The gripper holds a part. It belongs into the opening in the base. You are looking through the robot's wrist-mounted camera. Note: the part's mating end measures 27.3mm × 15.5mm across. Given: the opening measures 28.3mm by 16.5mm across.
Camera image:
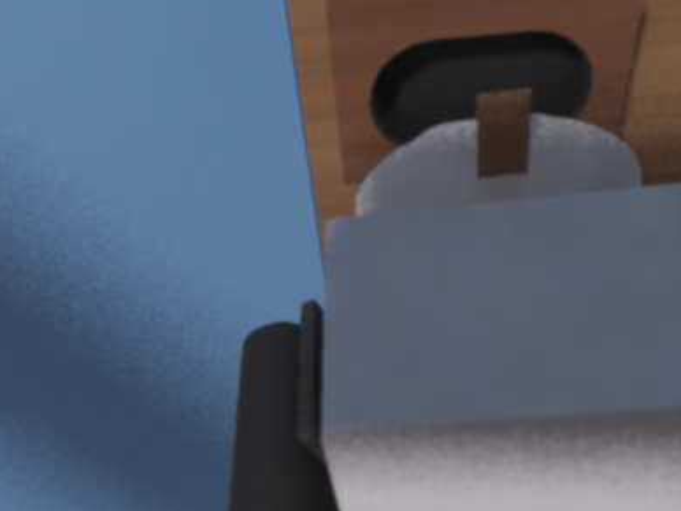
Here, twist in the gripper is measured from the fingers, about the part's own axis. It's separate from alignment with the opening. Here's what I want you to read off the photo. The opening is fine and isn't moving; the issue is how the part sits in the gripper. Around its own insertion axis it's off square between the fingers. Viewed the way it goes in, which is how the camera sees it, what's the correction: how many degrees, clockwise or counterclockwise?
20 degrees counterclockwise

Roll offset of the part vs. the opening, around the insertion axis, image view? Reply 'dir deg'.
ccw 3

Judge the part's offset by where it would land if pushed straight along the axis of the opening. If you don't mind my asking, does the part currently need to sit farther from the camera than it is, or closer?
closer

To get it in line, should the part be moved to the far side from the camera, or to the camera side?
To the camera side, 2.2 mm.
